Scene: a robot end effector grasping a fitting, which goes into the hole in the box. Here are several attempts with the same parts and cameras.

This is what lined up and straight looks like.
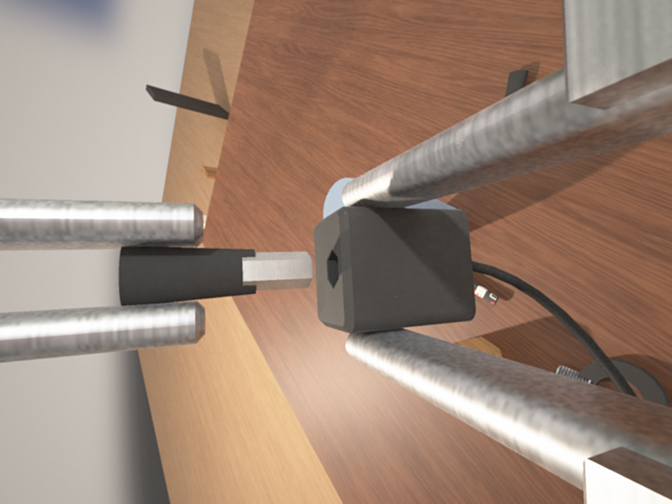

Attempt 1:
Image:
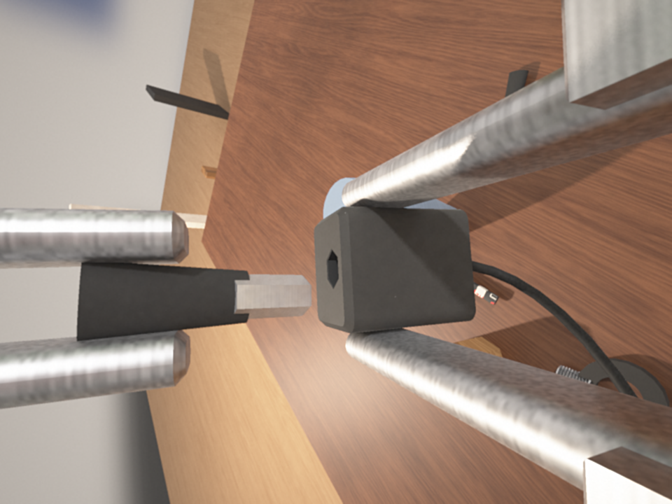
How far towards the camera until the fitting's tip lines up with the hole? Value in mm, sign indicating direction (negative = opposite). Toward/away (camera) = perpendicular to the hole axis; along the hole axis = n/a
-8.1
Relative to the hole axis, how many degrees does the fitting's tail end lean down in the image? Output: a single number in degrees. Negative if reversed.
-2.5
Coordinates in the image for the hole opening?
(332, 268)
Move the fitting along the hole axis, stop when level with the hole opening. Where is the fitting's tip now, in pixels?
(344, 292)
